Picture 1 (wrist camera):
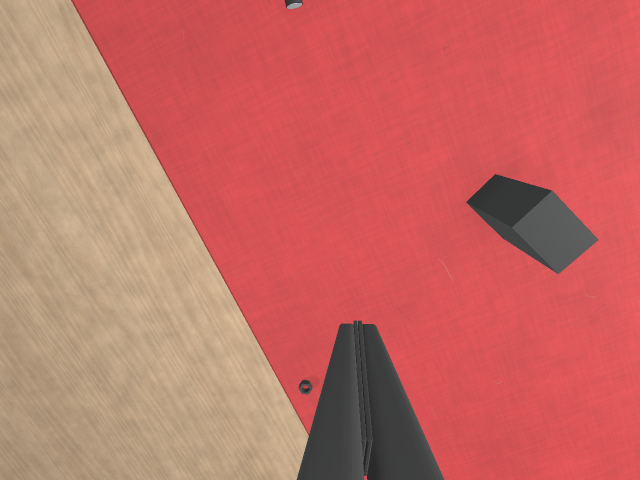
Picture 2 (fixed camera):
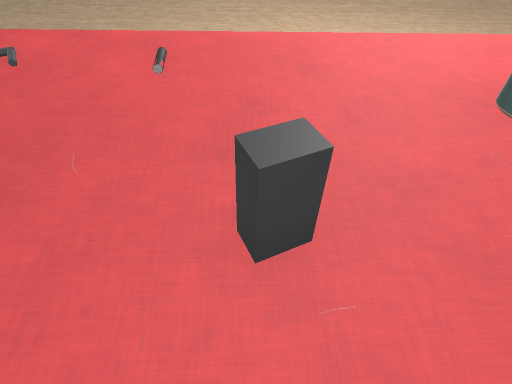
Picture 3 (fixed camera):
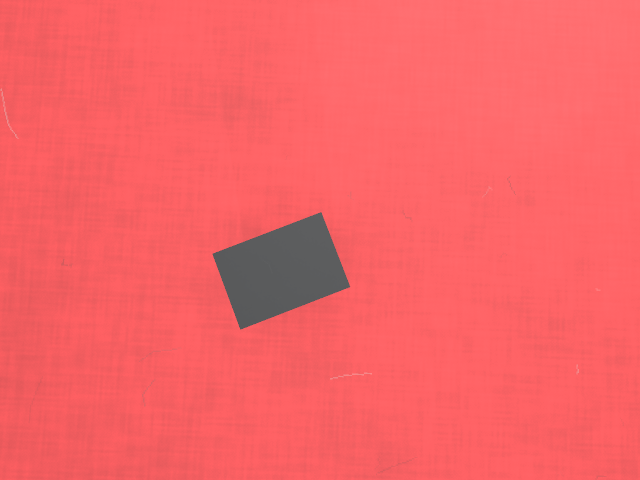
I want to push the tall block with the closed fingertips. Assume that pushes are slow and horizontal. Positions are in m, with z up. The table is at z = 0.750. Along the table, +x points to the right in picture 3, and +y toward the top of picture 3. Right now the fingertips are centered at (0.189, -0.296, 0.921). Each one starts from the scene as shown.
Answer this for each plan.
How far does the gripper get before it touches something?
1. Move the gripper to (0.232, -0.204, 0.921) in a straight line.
All the way
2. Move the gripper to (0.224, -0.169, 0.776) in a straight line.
About 0.131 m
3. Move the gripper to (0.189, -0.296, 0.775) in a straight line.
All the way
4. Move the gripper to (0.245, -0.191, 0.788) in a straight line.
About 0.137 m
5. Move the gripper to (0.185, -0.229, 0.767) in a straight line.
All the way
